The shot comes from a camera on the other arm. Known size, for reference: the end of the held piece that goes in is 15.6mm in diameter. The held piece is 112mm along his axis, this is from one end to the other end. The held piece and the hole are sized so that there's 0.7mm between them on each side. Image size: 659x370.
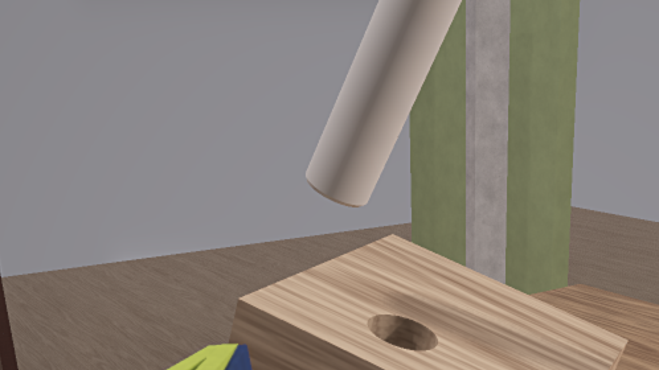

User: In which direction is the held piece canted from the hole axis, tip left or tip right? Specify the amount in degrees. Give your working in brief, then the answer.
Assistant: Tip at [335, 191]
30 mm back along its center line: [388, 72]
If it were straight, that would be at [368, 63]
The difference has a component of 22.0 px right
At about 4.64 px/mm, that's 22.0 / 4.64 = 4.7 mm
Its rear end leans asin(4.7 / 30) = 9° that way, so its tip points left
So: 9° left
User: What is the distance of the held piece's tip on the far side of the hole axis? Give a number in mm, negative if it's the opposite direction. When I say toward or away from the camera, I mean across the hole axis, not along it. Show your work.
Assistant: Tip at [335, 191], hole at [403, 332]
Gap along the axis ≈ 21.4 mm
Pushed straight in, it lands at [314, 272]
Its miss has a component of 32.0 px away from the camera
Scale that way ≈ 1.66 px/mm
Offset = 32.0 / 1.66 = 19.3 mm
So: 19.3
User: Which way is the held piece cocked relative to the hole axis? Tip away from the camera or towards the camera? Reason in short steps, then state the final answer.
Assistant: If it were straight, the held piece would be seen about 73° from end-on
It's seen about 71° from end-on
Its rear end leans 73 - 71 = 2° towards the camera, so its tip points away from the camera
So: Away
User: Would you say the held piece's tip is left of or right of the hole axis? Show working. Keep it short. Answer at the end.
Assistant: Tip at [335, 191], hole at [403, 332]
Gap along the axis ≈ 21.4 mm
Pushed straight in, it lands at [314, 272]
Its miss has a component of 101.5 px left
Scale that way ≈ 4.26 px/mm
Offset = 101.5 / 4.26 = 23.8 mm
So: Left
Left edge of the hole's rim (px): [367, 321]
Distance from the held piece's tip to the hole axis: 30.7 mm
